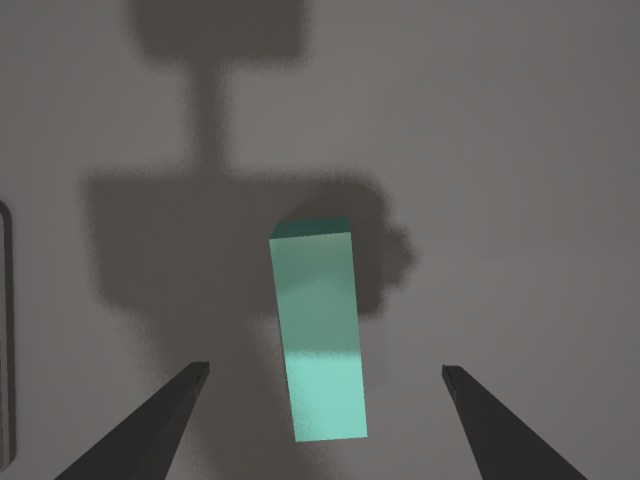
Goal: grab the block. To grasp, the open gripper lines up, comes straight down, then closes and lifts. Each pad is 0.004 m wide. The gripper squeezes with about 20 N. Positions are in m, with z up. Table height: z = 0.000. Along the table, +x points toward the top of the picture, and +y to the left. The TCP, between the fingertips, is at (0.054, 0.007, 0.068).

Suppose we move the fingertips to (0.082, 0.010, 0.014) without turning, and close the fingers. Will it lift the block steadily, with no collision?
Yes.

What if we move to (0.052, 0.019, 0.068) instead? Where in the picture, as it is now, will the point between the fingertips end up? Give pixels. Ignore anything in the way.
(289, 373)

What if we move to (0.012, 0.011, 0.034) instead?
(316, 411)

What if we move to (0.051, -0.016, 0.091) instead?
(406, 421)

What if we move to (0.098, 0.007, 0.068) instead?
(325, 242)
